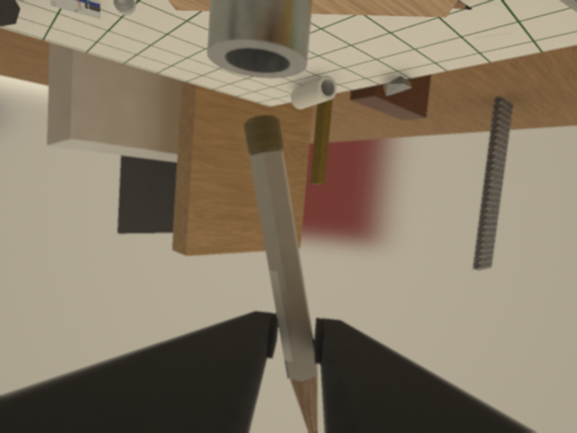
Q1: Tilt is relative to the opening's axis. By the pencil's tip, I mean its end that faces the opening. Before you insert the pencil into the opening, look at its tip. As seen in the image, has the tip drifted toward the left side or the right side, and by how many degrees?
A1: The left side, 14 degrees
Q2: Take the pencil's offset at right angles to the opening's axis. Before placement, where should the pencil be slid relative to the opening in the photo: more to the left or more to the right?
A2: It should be slid more to the left.
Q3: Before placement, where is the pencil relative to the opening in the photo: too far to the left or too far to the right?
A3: It's too far to the right.
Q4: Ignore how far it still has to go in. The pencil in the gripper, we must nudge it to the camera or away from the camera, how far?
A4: To the camera, 10 mm.
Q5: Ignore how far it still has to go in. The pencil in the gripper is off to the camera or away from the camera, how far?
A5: Away from the camera, 10 mm.
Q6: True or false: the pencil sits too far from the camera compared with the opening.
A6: True
